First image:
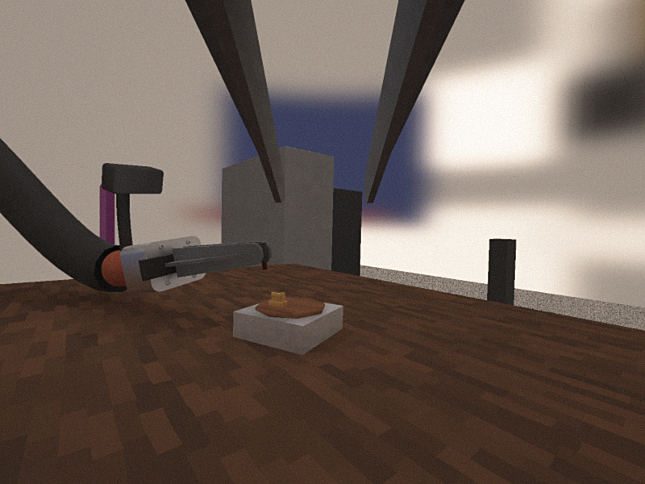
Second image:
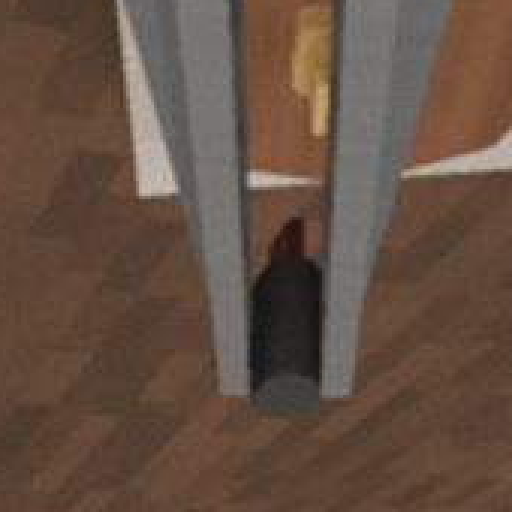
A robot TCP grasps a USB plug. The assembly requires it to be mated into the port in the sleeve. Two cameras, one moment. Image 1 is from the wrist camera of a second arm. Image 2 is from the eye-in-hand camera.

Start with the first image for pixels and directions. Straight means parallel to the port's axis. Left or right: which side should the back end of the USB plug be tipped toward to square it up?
Right

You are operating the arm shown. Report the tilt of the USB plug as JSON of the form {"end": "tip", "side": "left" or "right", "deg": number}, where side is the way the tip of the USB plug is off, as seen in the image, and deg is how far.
{"end": "tip", "side": "right", "deg": 11}

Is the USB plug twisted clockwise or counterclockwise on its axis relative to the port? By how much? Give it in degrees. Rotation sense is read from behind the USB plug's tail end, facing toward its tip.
Clockwise, 23°

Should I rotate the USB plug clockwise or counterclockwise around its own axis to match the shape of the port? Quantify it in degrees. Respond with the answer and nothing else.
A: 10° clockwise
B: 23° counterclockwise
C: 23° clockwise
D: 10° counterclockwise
B

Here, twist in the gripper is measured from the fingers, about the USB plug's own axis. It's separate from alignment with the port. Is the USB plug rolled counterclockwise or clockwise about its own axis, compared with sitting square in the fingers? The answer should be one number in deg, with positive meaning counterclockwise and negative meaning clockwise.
-25

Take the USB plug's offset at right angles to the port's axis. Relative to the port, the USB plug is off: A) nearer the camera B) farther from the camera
A
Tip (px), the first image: [265, 269]
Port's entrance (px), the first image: [278, 292]
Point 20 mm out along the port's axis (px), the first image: [278, 271]
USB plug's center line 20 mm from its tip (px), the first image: [261, 247]
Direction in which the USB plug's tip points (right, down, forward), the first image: [0.16, 0.99, 0.06]
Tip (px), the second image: [286, 233]
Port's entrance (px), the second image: [337, 110]
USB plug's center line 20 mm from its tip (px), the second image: [286, 364]
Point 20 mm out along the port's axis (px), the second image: [354, 237]
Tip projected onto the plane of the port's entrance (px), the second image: [269, 85]
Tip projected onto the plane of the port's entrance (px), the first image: [265, 293]

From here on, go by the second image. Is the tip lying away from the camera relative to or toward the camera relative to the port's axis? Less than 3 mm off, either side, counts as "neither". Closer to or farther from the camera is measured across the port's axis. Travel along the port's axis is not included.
Toward

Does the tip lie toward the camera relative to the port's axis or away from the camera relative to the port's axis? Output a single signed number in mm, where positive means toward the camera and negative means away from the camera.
+8.6
